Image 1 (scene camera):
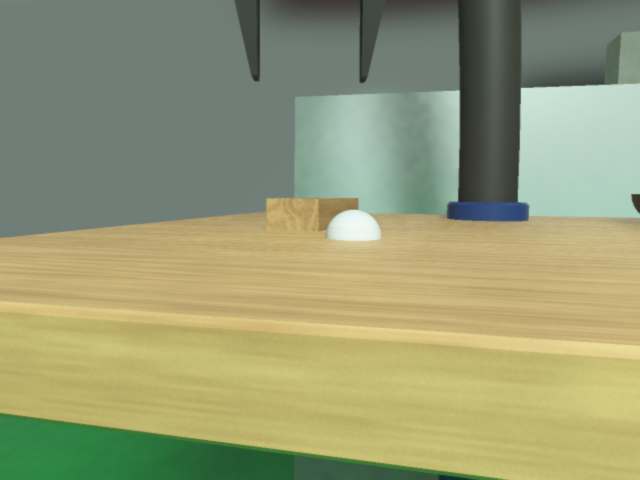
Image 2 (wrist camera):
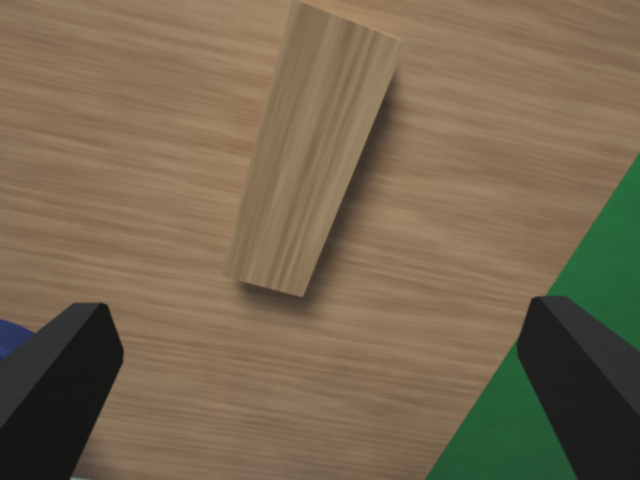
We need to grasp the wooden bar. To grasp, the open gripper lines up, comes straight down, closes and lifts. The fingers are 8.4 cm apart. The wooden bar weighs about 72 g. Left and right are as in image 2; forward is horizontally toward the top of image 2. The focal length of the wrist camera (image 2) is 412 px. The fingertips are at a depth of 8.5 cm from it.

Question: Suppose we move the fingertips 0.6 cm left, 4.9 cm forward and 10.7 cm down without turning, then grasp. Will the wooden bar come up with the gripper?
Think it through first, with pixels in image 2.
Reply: Open fingertips: (186, 21) and (416, 18)
Their height above the table: 1.4 cm
Way in: clear.
The fingers overlap it by 1.0 cm from their tips.
Width at the pads: 4.3 cm
Once gripped, the pads press on it about 5° from head-on.
Weight: about 72 g
Center of mass: (299, 166), 5.8 cm horizontally from the middle of where it's gripped
The pads can hold that.
Answer: Yes.

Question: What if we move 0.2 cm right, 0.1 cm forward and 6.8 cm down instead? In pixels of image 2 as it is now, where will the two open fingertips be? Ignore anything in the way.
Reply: (201, 188) and (445, 184)

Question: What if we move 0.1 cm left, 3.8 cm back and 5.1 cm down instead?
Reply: (199, 307) and (433, 304)

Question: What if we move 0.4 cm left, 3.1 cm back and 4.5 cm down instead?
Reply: (181, 303) and (430, 299)
